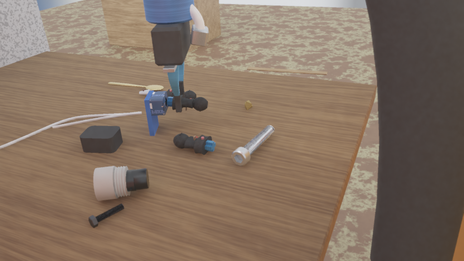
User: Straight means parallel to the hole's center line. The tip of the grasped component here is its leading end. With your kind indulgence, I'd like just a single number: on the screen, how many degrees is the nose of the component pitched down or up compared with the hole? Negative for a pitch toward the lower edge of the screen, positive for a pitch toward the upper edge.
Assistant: +7°

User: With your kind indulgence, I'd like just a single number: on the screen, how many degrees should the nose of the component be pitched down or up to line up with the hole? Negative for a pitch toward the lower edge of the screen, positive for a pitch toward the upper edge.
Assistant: -7°
